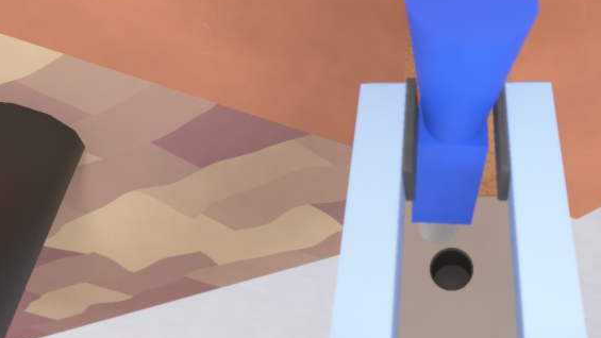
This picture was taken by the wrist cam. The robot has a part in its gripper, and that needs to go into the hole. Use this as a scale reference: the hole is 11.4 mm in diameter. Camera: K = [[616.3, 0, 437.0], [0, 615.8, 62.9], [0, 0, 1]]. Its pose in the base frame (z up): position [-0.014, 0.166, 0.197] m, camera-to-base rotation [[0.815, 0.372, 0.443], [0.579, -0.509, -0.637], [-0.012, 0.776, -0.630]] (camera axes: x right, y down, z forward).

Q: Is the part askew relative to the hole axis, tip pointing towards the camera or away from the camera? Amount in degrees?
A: 3.0° towards

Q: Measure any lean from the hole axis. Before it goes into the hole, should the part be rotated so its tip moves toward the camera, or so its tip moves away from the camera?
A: It should be rotated so its tip moves away from the camera.

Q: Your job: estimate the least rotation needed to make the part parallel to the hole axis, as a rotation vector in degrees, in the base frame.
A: [3, 2, 6]

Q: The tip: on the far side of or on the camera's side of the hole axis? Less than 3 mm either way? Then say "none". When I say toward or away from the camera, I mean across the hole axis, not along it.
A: none

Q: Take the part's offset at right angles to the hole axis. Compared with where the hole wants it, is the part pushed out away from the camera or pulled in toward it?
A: Pushed out

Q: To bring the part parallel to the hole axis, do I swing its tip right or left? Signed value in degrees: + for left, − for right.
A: -5.8

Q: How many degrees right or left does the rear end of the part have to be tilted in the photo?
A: 5.8° left.

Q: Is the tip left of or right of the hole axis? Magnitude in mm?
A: 3.2 mm left

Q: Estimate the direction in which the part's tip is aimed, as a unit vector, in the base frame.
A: [0.52, -0.85, 0.06]

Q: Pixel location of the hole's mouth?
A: (451, 268)

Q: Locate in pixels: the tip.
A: (437, 224)

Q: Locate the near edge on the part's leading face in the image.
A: (438, 243)

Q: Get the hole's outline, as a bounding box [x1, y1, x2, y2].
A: [431, 249, 471, 288]

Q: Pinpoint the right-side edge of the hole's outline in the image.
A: (471, 267)

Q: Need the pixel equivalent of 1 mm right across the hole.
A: 3.5

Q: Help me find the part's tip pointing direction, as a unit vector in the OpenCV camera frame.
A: [-0.07, 0.67, 0.74]

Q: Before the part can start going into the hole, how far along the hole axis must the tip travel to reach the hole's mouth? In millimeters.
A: 24.6 mm

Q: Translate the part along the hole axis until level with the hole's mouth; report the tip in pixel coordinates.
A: (440, 261)

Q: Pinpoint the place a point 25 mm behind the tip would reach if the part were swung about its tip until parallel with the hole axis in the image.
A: (434, 177)

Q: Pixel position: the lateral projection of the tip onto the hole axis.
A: (450, 232)
